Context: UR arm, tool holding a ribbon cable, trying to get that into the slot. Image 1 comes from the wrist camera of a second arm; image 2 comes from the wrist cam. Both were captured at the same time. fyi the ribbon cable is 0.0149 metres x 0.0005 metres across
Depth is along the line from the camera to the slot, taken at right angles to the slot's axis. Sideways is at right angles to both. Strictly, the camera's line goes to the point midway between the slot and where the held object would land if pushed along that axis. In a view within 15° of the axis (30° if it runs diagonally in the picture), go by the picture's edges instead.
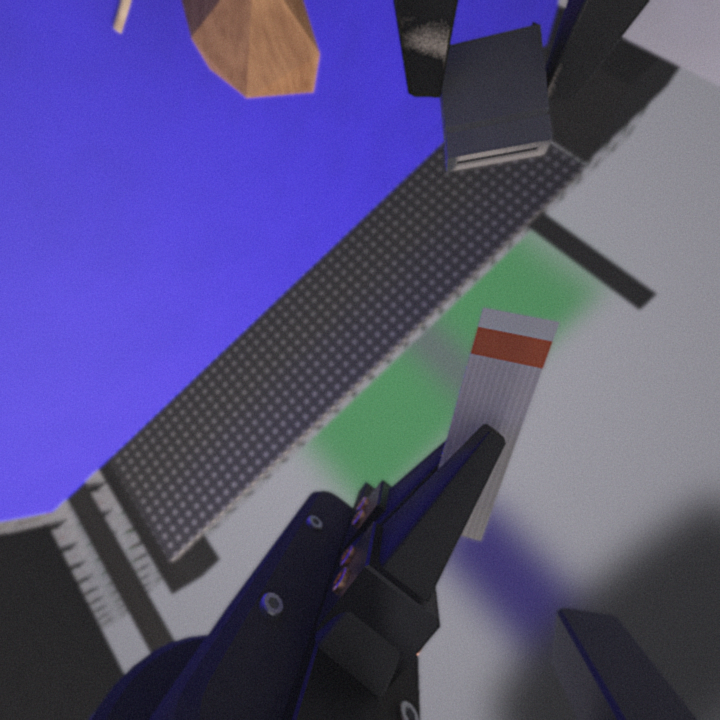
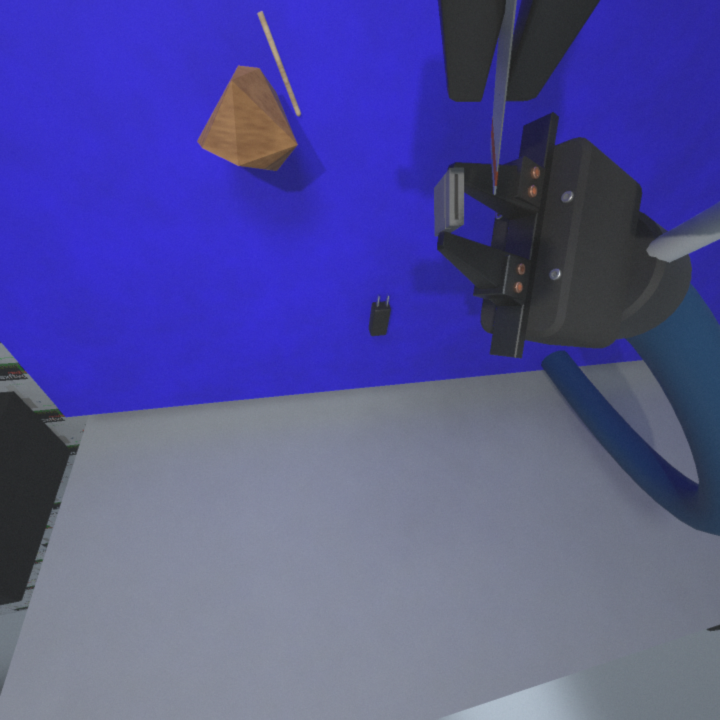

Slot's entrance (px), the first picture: [496, 156]
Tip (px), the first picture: [520, 314]
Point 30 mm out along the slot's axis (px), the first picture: [510, 303]
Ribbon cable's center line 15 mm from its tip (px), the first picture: [499, 382]
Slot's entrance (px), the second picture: [456, 196]
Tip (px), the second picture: [492, 169]
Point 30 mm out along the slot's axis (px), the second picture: [489, 166]
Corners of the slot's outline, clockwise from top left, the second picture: [455, 173], [458, 173], [458, 219], [455, 219]
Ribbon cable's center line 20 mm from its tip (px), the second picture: [497, 112]
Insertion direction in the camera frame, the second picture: [-0.04, -0.16, 0.99]
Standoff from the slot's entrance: 32.5 mm
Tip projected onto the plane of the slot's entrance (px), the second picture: [456, 201]
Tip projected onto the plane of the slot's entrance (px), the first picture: [505, 154]

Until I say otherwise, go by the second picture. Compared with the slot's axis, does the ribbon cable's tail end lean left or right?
Left

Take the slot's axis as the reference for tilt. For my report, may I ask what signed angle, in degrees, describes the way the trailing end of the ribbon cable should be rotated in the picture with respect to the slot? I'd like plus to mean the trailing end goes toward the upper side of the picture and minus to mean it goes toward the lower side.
-16°

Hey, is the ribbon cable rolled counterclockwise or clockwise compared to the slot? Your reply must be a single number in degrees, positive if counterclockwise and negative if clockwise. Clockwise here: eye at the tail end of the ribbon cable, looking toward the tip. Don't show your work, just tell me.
1

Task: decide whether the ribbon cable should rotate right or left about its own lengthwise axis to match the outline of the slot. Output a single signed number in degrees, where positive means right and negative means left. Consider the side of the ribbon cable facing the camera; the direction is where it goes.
-1

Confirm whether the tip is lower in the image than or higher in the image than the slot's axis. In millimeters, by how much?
Lower, 1.7 mm

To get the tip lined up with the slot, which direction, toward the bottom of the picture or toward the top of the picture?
Up

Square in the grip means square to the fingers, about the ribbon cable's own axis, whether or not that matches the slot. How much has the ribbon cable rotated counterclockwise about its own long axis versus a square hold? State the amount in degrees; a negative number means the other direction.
1
